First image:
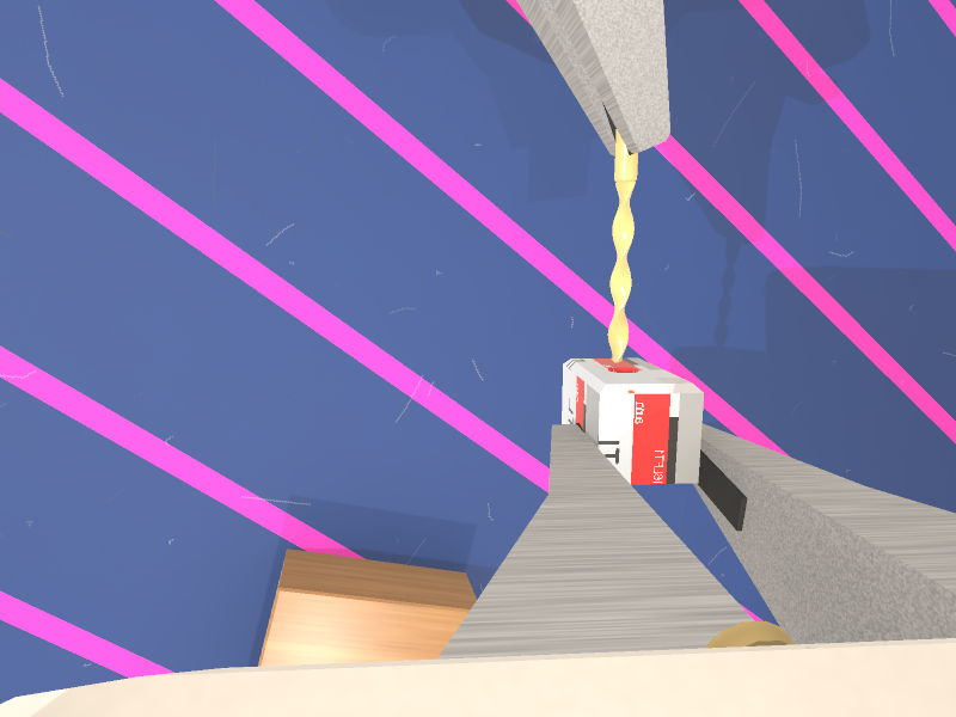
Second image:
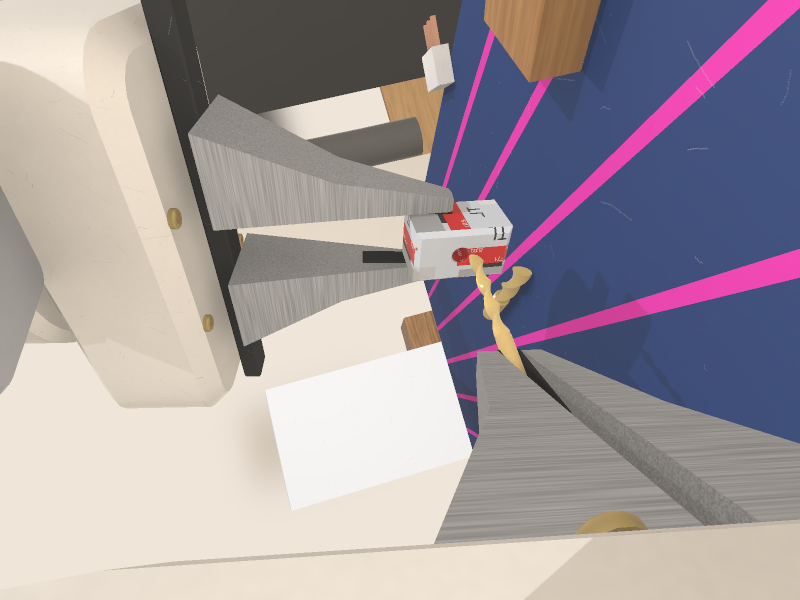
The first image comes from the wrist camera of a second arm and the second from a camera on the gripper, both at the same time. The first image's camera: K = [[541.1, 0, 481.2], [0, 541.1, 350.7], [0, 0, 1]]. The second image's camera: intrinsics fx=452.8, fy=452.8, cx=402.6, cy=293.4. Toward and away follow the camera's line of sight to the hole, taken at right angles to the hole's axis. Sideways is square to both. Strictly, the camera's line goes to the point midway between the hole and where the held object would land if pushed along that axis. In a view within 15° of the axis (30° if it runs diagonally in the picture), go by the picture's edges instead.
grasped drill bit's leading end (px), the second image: (475, 257)
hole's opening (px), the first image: (622, 370)
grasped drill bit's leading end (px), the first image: (617, 359)
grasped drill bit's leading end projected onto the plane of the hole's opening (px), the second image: (473, 254)

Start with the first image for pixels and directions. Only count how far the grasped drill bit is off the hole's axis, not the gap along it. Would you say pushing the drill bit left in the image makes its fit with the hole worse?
Yes

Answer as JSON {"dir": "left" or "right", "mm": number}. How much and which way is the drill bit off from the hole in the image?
{"dir": "left", "mm": 1}
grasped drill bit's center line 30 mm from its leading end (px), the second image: (501, 330)
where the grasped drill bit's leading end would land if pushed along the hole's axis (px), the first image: (616, 366)
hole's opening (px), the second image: (460, 255)
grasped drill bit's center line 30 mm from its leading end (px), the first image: (624, 194)
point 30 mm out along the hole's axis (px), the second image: (498, 330)

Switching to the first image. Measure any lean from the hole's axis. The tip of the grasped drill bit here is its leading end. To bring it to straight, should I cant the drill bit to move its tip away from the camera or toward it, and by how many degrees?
Tip toward the camera, 7°

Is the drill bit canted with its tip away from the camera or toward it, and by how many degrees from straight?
Tip away from the camera, 7°

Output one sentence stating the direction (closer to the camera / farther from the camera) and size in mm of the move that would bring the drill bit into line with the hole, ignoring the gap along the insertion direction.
Move it 4 mm closer to the camera.
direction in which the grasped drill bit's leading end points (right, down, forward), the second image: [-0.08, -0.63, 0.77]
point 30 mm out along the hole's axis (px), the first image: (629, 200)
